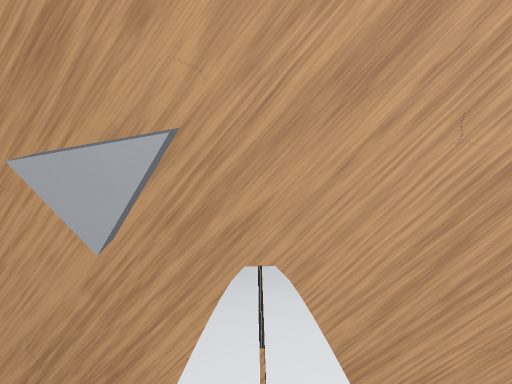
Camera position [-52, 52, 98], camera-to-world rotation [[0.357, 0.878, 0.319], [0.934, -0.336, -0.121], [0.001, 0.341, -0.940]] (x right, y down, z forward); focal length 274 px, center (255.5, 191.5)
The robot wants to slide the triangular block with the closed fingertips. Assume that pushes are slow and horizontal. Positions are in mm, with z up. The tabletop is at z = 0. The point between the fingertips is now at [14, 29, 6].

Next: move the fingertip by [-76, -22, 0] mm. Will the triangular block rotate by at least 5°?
Yes

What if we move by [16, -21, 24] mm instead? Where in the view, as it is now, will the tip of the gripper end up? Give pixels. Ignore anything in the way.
[220, 373]
